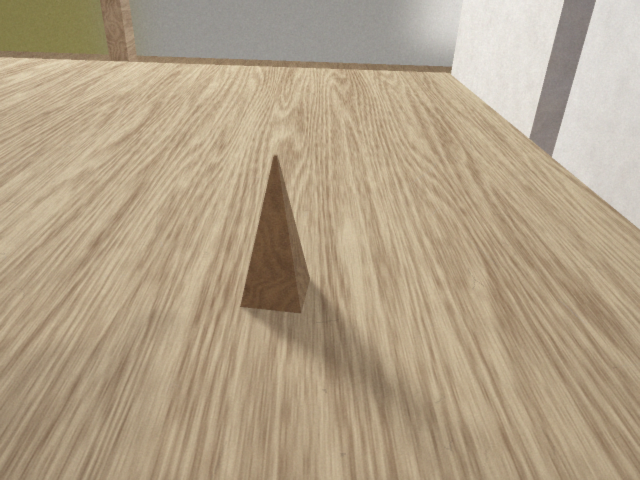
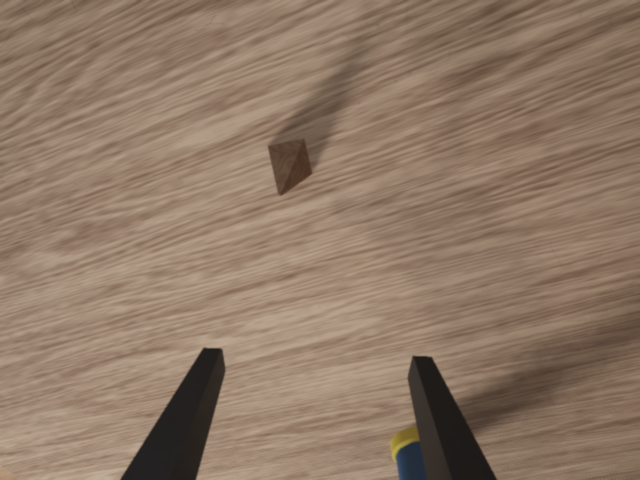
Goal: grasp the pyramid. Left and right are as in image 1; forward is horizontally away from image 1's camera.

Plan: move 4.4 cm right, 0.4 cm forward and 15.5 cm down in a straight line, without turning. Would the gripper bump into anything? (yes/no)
no
